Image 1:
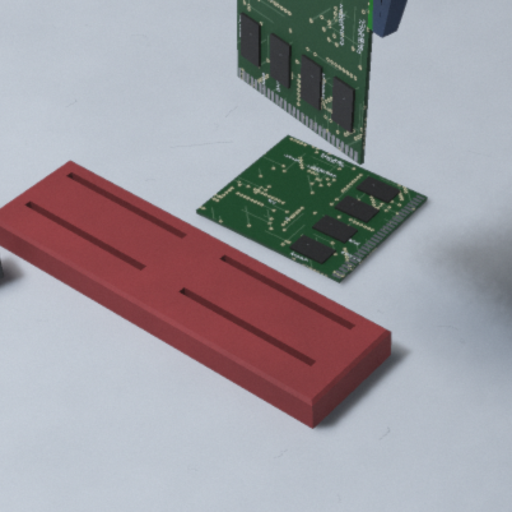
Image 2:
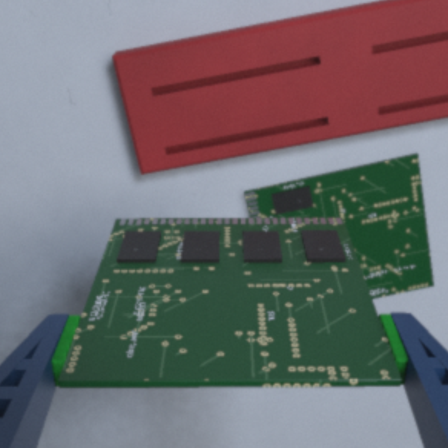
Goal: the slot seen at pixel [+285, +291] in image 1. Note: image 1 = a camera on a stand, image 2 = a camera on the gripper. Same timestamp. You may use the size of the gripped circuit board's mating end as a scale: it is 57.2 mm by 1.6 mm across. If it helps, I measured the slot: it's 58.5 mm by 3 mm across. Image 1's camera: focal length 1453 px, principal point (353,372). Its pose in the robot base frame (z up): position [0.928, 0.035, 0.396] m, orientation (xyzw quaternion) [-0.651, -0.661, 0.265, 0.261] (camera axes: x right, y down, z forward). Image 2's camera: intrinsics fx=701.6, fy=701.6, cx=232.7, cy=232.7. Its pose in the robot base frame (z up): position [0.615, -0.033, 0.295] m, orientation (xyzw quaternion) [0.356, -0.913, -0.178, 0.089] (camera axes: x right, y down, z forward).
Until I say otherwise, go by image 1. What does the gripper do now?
Swing the gripped circuit board's rear end 3° left, pivoting on its leading end. Turn it 10° counterclockwise, as seen from its rear end. Shift the gripped circuit board 6.4 mm left and 5.6 mm away from the camera. Then guide it straight in.

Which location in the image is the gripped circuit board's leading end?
(298,118)

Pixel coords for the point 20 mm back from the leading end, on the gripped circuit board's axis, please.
(300,63)

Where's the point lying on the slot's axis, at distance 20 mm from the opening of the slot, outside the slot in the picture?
(283,247)

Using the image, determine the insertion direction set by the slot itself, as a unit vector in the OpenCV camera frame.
[0.00, 0.69, 0.72]

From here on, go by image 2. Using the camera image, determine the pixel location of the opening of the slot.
(246,136)

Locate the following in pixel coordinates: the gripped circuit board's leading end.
(229,220)

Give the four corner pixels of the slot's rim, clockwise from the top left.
(164,147), (327,116), (328,124), (166,155)

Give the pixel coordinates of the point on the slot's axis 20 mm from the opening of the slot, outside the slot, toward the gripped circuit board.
(249,152)

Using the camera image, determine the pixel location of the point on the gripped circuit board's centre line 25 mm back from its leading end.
(229,266)

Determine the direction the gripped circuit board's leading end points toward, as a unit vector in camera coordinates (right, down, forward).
[-0.01, -0.42, 0.91]

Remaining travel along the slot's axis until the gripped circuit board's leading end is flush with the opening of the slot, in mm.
76.5 mm

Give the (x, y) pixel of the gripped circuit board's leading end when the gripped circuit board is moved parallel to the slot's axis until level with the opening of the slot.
(222,140)

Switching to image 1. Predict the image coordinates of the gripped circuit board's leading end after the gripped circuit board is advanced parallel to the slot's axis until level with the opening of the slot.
(304,301)
